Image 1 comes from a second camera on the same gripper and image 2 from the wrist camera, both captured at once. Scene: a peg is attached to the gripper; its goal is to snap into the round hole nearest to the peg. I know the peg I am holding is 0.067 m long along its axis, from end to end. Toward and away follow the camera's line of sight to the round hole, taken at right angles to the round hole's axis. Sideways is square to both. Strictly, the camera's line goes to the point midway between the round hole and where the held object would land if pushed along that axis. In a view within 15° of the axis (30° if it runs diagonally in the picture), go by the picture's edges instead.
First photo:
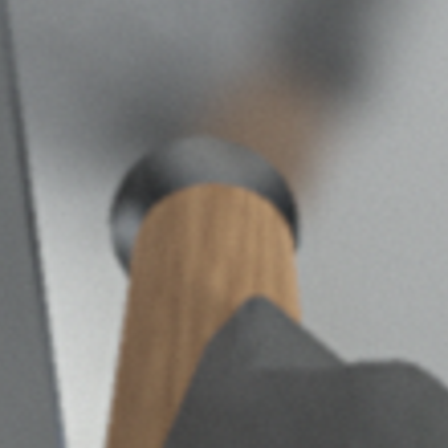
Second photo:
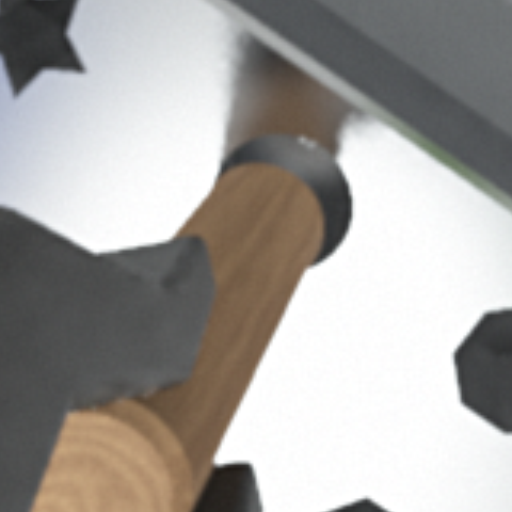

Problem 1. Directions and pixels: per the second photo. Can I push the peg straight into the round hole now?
No. Tilt the peg's rear end 4 deg right and 3 deg toward the camera, pivoting on its leading end. Shift the peg 1.6 mm right. Then slide it straight in.
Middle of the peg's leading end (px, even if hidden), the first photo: x=214, y=253
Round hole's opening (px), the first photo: x=205, y=228
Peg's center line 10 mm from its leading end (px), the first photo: x=213, y=290
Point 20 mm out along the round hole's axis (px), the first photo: x=188, y=292
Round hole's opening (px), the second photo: x=281, y=205
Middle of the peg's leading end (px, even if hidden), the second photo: x=264, y=219
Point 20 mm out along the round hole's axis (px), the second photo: x=261, y=254
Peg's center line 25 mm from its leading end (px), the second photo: x=217, y=291
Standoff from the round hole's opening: 5.2 mm
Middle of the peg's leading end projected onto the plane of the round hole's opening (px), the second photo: x=269, y=207
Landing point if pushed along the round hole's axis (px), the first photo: x=217, y=237
